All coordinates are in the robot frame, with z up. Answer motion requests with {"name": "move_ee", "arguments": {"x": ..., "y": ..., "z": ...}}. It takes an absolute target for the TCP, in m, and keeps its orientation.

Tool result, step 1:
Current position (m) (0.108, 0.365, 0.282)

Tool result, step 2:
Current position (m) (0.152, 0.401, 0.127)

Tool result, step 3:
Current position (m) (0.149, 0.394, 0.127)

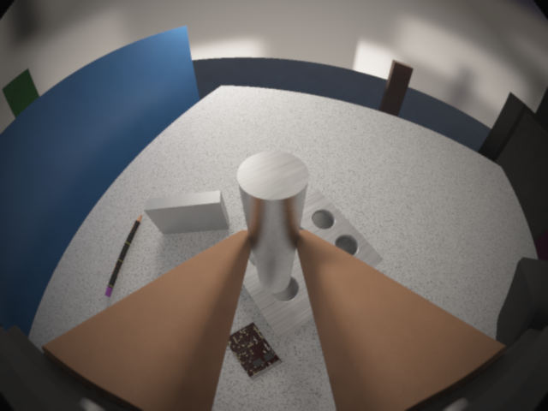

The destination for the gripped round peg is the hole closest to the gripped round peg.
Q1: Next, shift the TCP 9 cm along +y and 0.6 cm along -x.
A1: {"name": "move_ee", "arguments": {"x": 0.143, "y": 0.484, "z": 0.127}}
